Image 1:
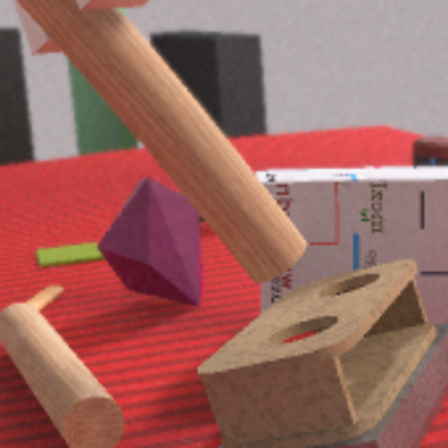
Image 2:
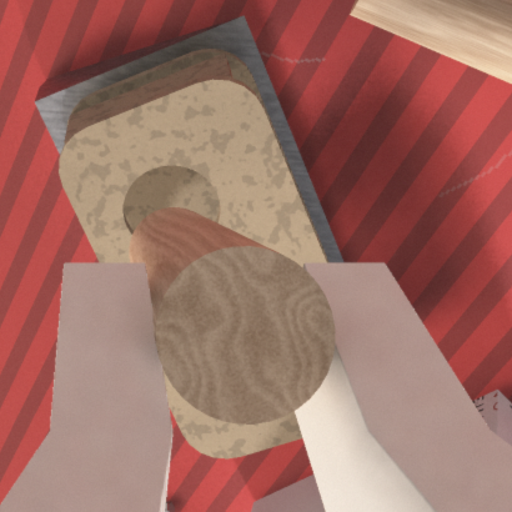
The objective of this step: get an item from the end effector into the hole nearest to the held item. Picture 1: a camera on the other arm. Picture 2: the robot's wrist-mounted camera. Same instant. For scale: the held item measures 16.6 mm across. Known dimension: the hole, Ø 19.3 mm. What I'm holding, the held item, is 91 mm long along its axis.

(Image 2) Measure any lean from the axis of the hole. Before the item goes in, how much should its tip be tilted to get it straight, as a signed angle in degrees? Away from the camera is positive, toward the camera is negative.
-22°

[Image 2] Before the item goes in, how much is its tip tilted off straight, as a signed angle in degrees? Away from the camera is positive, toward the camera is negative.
+22°

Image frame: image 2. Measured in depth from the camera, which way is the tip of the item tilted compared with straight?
Away from the camera

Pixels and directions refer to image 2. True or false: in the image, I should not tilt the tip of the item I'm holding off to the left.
True
